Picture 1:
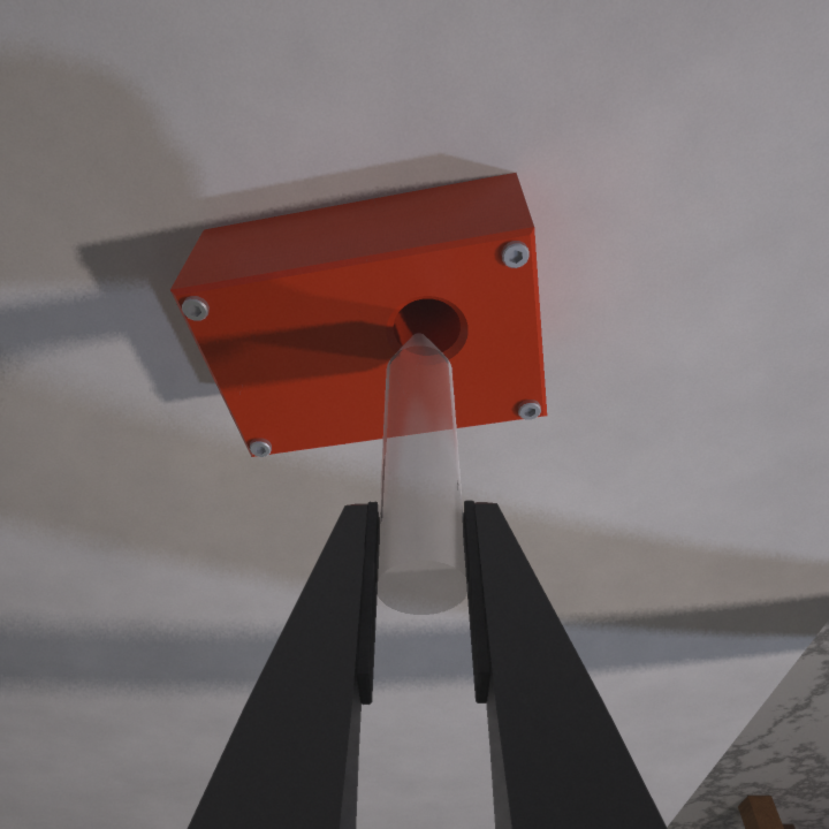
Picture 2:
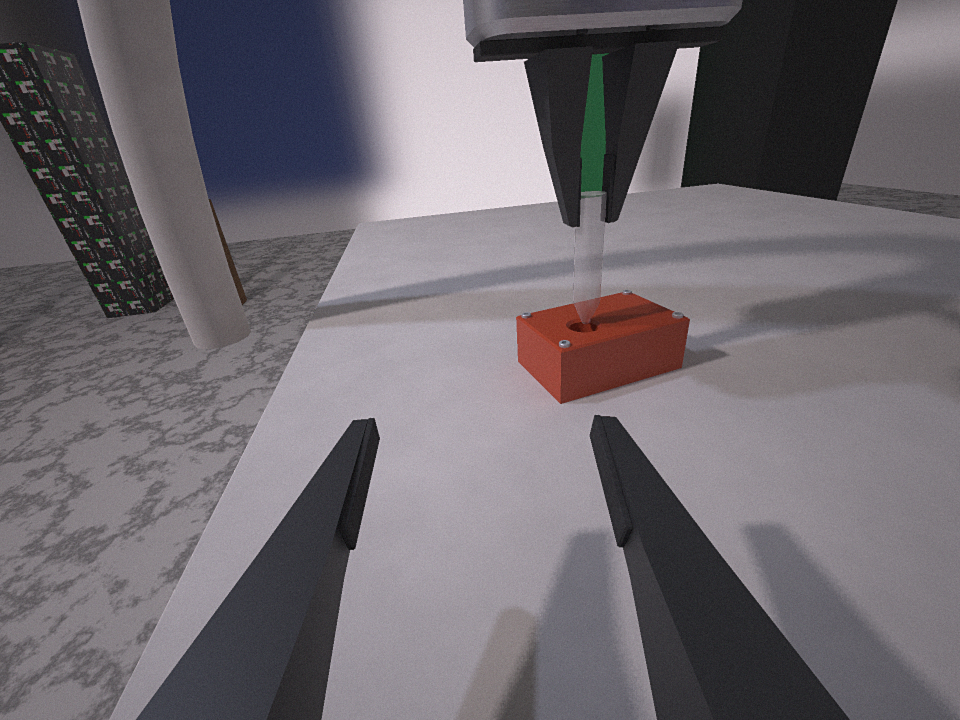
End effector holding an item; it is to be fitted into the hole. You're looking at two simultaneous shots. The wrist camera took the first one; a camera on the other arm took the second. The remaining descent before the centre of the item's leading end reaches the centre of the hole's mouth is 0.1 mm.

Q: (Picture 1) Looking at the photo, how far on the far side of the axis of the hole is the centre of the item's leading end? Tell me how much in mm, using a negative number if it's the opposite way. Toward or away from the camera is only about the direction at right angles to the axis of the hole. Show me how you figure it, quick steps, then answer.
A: Picture 1: tip at [418, 339], hole at [427, 332]
Picture 2: tip at [585, 323], hole at [583, 325]
Let g be the gap along the axis, d the offset away from picture 1's camera, and s the offset to the right in picture 1
s ≈ -2.4 mm
In picture 1 it looks 2.0 mm out along the axis: 0.55 g + 0.84 d + 0.01 s = 2.0
In picture 2 it looks 1.4 mm out along the axis: 0.91 g + 0.37 d - 0.17 s = 1.4
Solving: g = 0.2 mm, d = 2.3 mm
So: 2.3
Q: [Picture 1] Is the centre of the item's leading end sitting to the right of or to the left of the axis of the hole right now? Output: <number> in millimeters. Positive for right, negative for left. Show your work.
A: Tip at [418, 339], hole at [427, 332]
Gap along the axis ≈ 0.1 mm
Pushed straight in, it lands at [418, 339]
Its miss has a component of 8.6 px left
Scale that way ≈ 3.59 px/mm
Offset = 8.6 / 3.59 = 2.4 mm
So: -2.4
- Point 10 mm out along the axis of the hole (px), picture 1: [427, 352]
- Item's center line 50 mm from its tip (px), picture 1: [420, 466]
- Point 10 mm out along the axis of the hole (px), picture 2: [584, 311]
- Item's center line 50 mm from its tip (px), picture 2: [588, 248]
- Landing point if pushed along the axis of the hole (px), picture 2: [585, 323]
